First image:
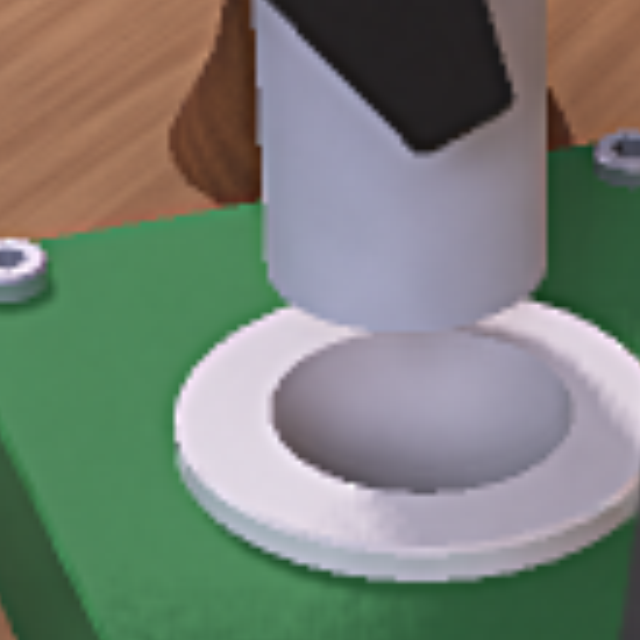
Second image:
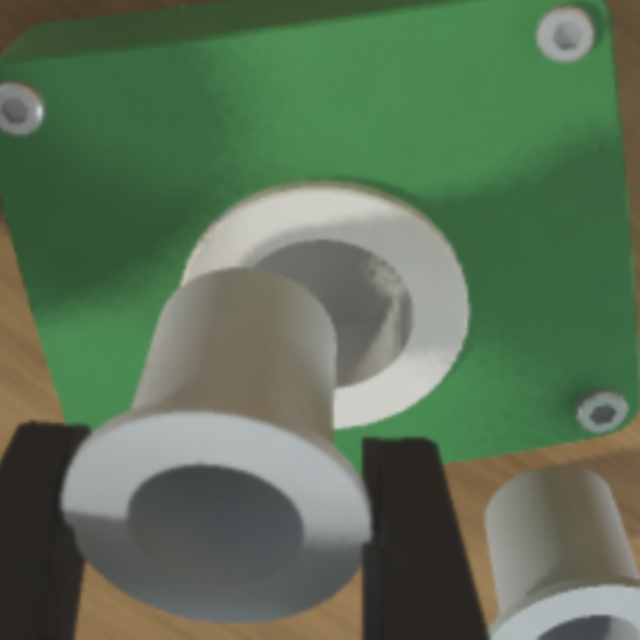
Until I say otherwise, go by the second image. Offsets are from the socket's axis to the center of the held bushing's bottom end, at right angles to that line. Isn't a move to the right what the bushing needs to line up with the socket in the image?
Yes

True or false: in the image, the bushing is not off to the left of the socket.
False

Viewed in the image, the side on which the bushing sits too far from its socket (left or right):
Left

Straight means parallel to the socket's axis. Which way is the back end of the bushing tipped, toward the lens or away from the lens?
Away from the lens

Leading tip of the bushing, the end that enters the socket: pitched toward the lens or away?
Toward the lens

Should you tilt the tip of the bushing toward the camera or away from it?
away
